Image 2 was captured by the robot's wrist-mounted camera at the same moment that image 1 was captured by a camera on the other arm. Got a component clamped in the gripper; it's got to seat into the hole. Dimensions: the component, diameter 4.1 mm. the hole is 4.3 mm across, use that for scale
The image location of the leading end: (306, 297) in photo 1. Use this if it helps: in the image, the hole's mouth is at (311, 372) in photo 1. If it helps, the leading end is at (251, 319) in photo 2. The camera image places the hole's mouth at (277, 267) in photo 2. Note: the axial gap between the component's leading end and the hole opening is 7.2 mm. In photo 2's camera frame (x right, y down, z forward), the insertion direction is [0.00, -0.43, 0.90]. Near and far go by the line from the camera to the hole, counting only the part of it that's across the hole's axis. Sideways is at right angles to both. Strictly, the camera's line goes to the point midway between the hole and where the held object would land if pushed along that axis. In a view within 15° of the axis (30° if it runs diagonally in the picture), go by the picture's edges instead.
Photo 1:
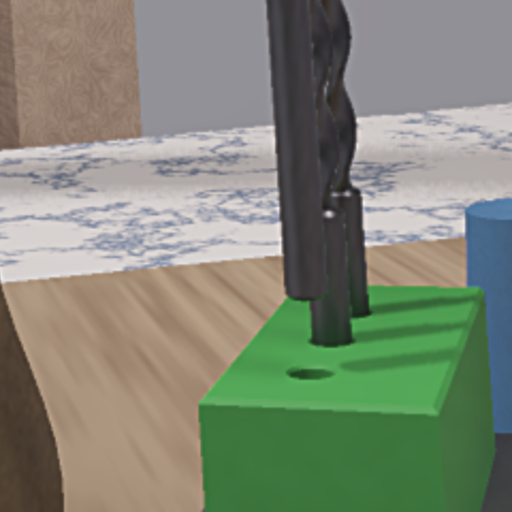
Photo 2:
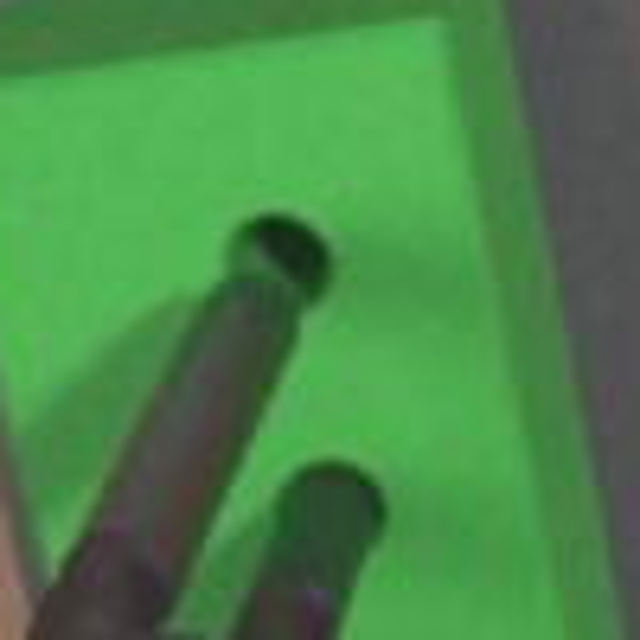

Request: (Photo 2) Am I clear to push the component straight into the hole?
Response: Yes. It's lined up and straight, so guide it straight in.
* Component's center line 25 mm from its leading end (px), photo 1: (289, 36)
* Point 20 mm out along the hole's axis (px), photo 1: (297, 162)
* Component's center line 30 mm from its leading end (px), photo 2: (115, 591)
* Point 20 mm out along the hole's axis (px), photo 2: (199, 423)
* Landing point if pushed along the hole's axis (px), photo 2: (277, 267)
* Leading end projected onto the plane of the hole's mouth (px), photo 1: (311, 372)
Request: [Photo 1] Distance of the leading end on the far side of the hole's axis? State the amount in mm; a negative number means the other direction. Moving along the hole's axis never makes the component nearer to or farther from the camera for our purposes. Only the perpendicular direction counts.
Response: 0
